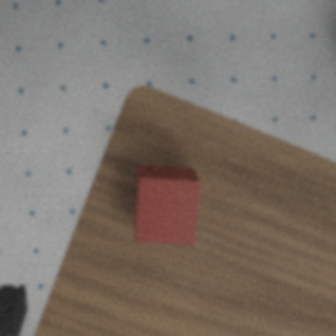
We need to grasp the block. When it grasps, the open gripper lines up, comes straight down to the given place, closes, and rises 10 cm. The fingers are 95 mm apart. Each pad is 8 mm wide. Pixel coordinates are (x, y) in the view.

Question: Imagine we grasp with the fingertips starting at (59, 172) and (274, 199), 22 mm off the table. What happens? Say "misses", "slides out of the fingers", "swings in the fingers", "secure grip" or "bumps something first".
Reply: secure grip
